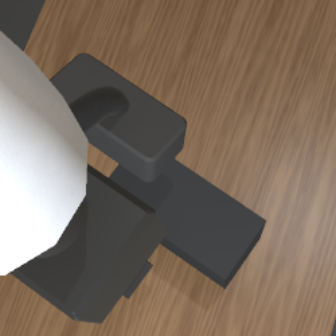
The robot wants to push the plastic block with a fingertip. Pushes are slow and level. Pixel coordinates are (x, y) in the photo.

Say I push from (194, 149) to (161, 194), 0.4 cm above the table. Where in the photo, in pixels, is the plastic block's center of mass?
(185, 216)

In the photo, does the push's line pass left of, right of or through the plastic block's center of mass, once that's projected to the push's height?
Left of it

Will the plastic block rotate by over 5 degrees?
Yes
